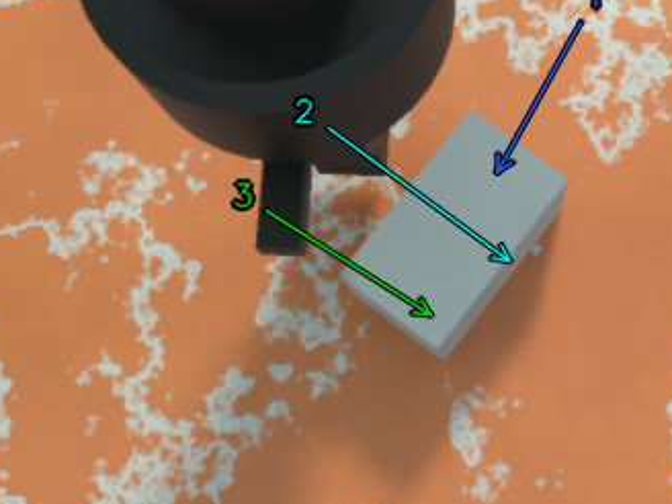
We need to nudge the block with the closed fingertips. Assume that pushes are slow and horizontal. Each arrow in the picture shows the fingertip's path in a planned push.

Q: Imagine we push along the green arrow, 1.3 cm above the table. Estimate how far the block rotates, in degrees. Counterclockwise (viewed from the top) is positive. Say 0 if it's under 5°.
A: 49
